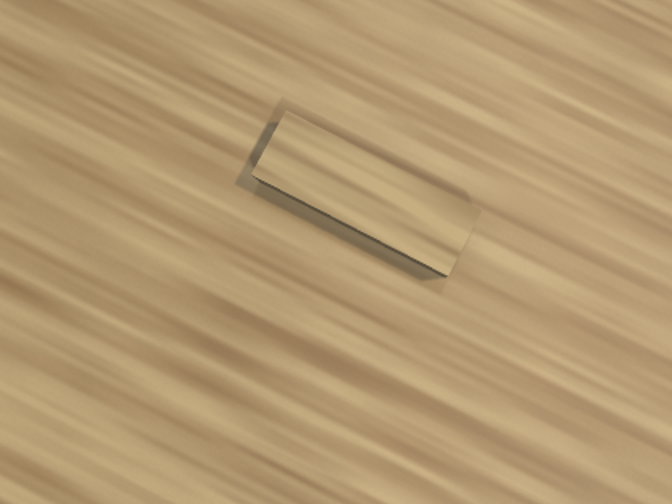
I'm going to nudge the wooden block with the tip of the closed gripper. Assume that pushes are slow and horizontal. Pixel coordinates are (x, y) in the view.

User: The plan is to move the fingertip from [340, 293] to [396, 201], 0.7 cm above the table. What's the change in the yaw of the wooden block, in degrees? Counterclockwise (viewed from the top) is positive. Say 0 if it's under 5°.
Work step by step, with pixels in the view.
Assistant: In the view, it goes mostly up.
The center of mass is at [367, 195].
The push's line passes right of the center of mass.
Pushing up, right of the center of mass, turns it counterclockwise.
Answer: 32
